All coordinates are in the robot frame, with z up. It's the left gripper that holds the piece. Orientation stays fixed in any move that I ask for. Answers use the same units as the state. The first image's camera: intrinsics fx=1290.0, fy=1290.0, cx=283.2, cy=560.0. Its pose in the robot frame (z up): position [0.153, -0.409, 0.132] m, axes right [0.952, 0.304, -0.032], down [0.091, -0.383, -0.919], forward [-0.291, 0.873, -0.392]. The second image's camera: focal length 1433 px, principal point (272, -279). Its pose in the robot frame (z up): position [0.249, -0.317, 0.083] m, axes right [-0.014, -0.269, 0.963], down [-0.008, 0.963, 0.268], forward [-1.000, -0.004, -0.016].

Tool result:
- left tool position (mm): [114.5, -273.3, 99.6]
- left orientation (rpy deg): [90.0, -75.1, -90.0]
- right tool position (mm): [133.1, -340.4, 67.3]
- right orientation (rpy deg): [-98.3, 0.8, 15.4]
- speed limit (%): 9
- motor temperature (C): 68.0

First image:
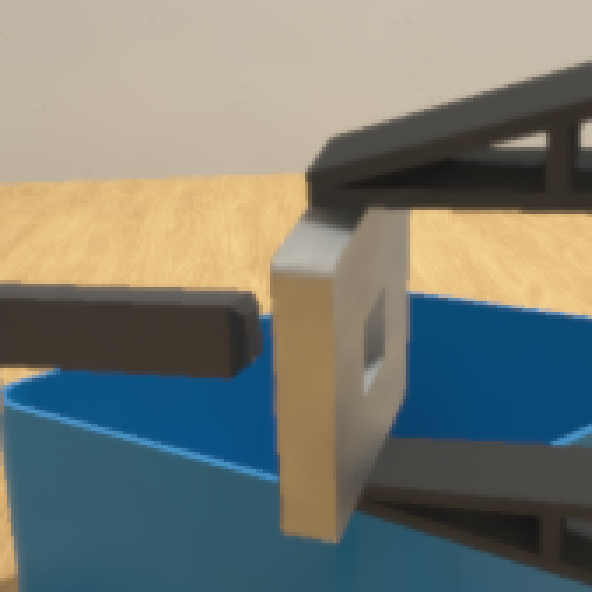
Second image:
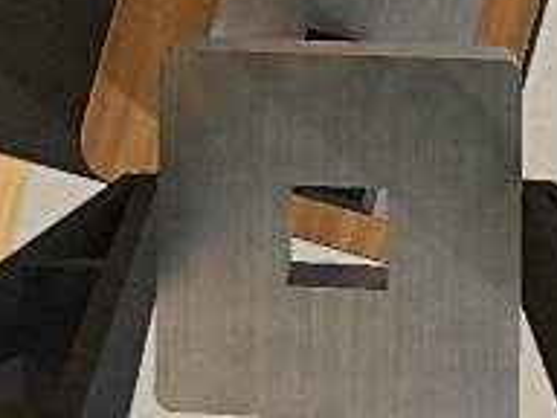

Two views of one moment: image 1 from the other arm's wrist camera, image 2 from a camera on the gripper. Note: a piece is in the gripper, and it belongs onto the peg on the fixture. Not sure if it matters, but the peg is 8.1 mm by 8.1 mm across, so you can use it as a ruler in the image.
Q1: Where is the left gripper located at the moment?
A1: [114.5, -273.3, 99.6]
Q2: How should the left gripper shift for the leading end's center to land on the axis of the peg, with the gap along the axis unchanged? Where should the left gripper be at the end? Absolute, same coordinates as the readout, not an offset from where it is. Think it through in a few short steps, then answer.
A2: Now at [114.5, -273.3, 99.6]
Move by [0.0, -2.2, 0.0]
x: 114.5 + 0.0 = 114.5
y: -273.3 - 2.2 = -275.5
z: 99.6 + 0.0 = 99.6
=> [114.5, -275.5, 99.6]
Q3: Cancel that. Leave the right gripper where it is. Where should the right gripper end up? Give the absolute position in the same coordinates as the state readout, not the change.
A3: [133.1, -340.4, 67.3]
